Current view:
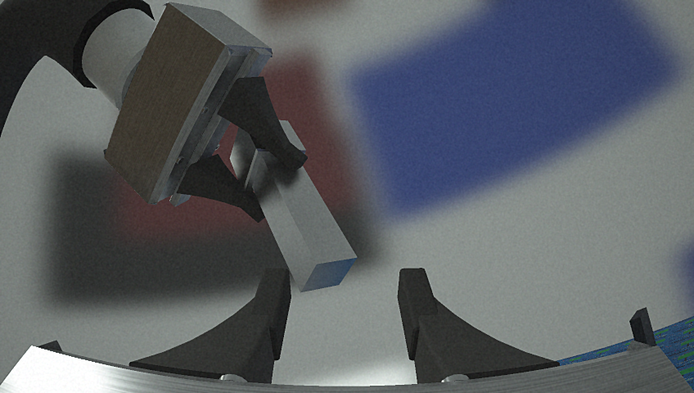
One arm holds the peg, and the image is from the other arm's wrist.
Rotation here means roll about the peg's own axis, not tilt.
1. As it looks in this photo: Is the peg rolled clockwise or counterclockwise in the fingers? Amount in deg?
counterclockwise, 14°

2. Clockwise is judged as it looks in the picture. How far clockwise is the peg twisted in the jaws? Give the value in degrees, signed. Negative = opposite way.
-14
